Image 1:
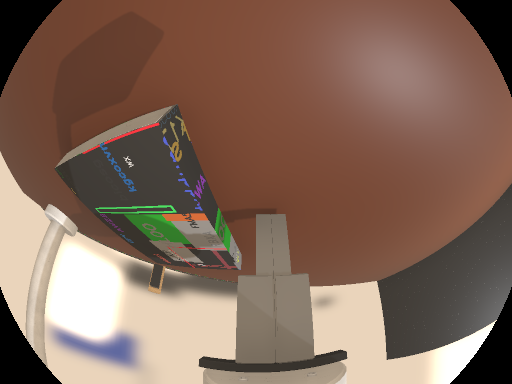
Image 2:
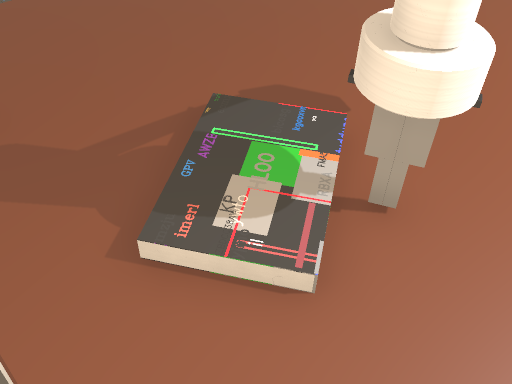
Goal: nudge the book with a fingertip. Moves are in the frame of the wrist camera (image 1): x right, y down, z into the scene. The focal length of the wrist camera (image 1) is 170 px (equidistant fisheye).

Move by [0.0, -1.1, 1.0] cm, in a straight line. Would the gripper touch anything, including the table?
Yes.
